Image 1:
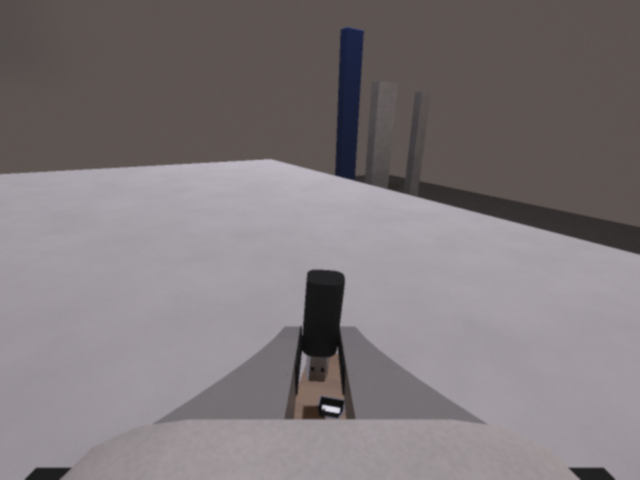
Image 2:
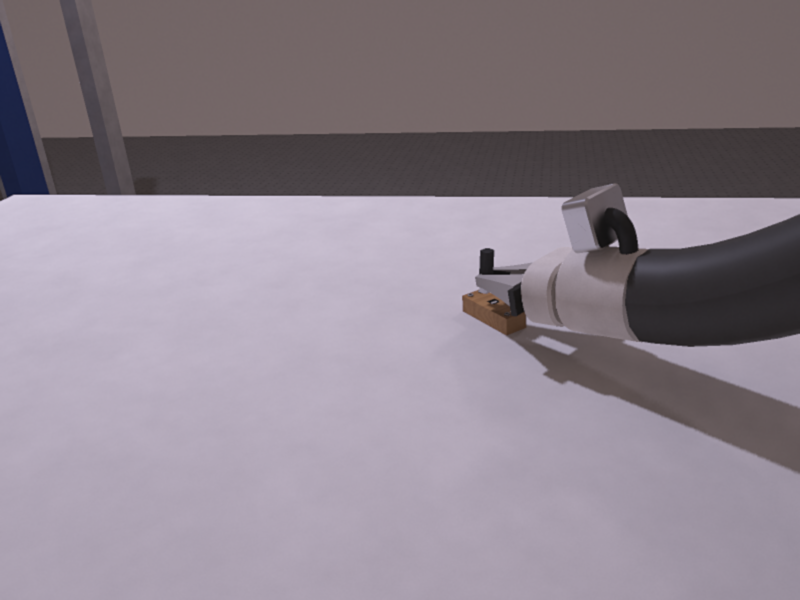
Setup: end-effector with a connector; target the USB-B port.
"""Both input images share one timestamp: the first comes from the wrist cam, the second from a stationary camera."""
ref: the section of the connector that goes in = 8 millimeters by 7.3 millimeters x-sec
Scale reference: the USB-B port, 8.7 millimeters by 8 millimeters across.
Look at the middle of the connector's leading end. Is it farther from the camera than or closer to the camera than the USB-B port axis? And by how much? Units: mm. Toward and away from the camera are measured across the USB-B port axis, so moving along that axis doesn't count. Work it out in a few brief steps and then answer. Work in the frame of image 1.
Image 1: leading end at [316, 374], USB-B port at [330, 407]
Image 2: leading end at [485, 292], USB-B port at [493, 301]
Let g be the gap along the axis, d the offset away from image 1's camera, and s the offset to the right in image 1
s ≈ -5.7 mm
In image 1 it looks 10.3 mm out along the axis: 0.67 g + 0.74 d + 0.02 s = 10.3
In image 2 it looks -7.4 mm across the axis (right is positive): -0.76 d + 0.65 s = -7.4
Solving: g = 10.2 mm, d = 4.9 mm
So: 4.9 mm farther
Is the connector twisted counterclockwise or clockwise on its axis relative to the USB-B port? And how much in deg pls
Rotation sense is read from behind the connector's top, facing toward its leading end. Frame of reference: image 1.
11° counterclockwise
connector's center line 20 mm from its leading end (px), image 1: [320, 328]
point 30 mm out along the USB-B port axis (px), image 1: [334, 338]
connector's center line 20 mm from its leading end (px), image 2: [486, 271]
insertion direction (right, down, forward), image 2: [0.06, 0.89, 0.45]
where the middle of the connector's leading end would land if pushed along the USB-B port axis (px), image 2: [485, 302]
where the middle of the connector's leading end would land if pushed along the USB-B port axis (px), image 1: [315, 395]
